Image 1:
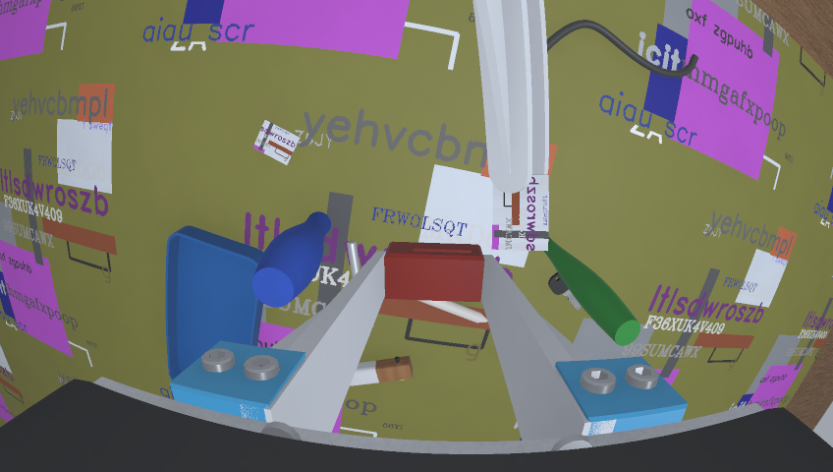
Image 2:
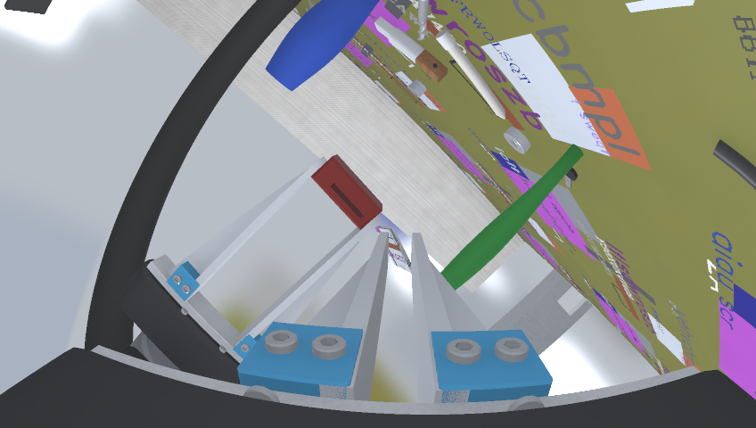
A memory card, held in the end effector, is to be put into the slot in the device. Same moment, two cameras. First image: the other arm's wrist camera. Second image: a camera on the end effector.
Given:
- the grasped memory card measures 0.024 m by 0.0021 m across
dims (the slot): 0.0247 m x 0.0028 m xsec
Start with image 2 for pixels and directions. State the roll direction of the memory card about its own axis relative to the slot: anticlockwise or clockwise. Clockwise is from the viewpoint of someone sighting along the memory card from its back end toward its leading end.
Clockwise

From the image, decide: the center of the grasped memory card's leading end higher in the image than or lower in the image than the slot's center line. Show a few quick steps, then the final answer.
Leading end at (386, 245), slot at (347, 201)
Gap along the axis ≈ 1.4 mm
Pushed straight in, it lands at (386, 244)
Its miss has a component of 43.2 px toward the bottom of the picture
Scale that way ≈ 1.74 px/mm
Offset = 43.2 / 1.74 = 24.8 mm
So: Lower

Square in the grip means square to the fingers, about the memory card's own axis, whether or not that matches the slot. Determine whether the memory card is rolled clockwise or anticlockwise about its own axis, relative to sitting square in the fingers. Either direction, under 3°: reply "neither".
Anticlockwise

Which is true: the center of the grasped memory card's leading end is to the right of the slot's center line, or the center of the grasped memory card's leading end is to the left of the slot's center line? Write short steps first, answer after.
Leading end at (386, 245), slot at (347, 201)
Gap along the axis ≈ 1.4 mm
Pushed straight in, it lands at (386, 244)
Its miss has a component of 38.5 px to the right
Scale that way ≈ 1.79 px/mm
Offset = 38.5 / 1.79 = 21.5 mm
So: Right

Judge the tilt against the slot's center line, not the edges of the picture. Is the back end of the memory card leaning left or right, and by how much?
Right, 14°

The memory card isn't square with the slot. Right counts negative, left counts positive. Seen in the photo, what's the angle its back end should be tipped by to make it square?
14°

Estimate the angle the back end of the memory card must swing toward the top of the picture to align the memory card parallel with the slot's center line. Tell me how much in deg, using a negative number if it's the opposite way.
-13

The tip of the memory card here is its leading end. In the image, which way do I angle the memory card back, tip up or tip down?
Tip up
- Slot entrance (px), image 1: (442, 250)
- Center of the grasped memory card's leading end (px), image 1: (519, 250)
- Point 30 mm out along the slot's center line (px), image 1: (445, 179)
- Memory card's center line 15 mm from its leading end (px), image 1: (520, 214)
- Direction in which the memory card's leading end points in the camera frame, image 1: [-0.03, 1.00, 0.00]
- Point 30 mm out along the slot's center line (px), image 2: (340, 213)
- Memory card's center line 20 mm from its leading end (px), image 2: (395, 248)
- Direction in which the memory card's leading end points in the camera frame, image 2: [-0.22, 0.00, 0.98]
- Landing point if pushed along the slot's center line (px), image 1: (519, 253)

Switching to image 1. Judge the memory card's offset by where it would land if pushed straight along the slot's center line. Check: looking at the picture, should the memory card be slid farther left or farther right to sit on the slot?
Farther left
